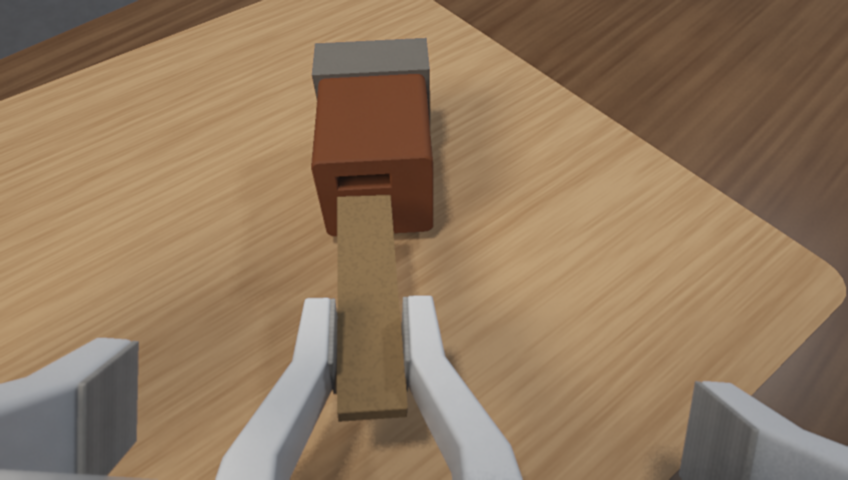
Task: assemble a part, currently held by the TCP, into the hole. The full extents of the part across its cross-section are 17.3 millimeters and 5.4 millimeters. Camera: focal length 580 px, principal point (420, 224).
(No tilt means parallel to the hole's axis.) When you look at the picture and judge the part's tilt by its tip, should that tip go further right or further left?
The tip should go further right.
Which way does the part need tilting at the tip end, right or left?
Right
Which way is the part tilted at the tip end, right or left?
Left
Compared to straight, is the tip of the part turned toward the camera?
No
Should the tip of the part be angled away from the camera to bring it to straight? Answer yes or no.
no
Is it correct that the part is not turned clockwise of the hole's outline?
No
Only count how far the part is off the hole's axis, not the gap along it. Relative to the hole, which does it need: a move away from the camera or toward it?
toward
